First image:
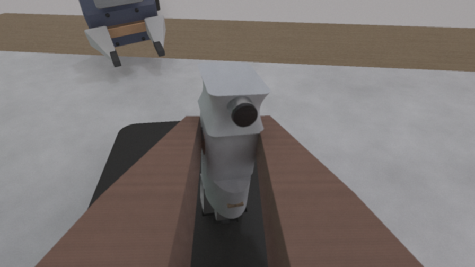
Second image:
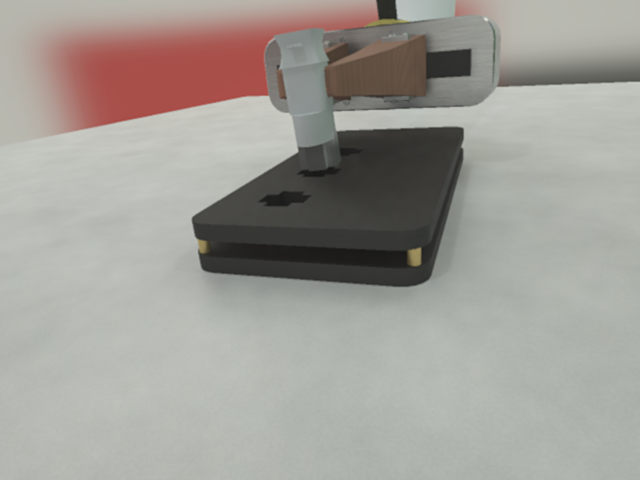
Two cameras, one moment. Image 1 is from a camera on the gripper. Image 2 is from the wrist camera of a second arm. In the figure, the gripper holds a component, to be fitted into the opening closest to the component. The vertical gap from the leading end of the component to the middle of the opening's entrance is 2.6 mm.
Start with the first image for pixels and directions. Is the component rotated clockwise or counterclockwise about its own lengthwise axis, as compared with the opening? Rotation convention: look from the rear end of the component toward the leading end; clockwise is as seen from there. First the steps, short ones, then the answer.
Across its leading end, its midline runs from [202, 206] to [240, 200]
Matched to the opening, that would run from [202, 204] to [240, 202]
So it's rolled about 7° counterclockwise
=> Counterclockwise

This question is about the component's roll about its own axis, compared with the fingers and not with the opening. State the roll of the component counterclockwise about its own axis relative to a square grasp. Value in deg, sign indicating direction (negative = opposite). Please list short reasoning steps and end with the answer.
Across its leading end, its midline runs from [202, 206] to [240, 200]
Square in the fingers, that would run from [202, 203] to [240, 204]
So it's rolled about 13° counterclockwise
=> +13

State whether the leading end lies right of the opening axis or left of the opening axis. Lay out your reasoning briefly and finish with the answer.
Leading end at [221, 203], opening at [223, 204]
Gap along the axis ≈ 2.6 mm
Pushed straight in, it lands at [222, 207]
Its miss has a component of 2.0 px left
Scale that way ≈ 1.96 px/mm
Offset = 2.0 / 1.96 = 1.0 mm
=> Left

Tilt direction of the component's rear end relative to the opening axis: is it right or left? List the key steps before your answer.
Leading end at [221, 203]
50 mm back along its center line: [228, 119]
If it were straight, that would be at [219, 119]
The difference has a component of 9.2 px right
At about 2.55 px/mm, that's 9.2 / 2.55 = 3.6 mm
Its rear end leans asin(3.6 / 50) = 4° that way, so its leading end points left
=> Right
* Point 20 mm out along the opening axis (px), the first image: [223, 176]
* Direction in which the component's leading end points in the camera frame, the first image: [-0.08, 0.81, 0.58]
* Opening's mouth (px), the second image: [319, 171]
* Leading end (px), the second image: [321, 166]
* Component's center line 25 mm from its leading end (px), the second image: [314, 119]
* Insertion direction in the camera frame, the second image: [0.09, 0.93, 0.37]
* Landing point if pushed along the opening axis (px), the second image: [321, 170]

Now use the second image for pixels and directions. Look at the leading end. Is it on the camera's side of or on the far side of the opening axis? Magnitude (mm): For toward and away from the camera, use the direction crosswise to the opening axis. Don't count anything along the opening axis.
1.0 mm to the far side

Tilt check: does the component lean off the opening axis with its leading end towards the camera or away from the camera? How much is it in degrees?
1 degree towards

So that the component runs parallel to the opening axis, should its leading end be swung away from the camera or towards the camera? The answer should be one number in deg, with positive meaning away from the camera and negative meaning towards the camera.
+1
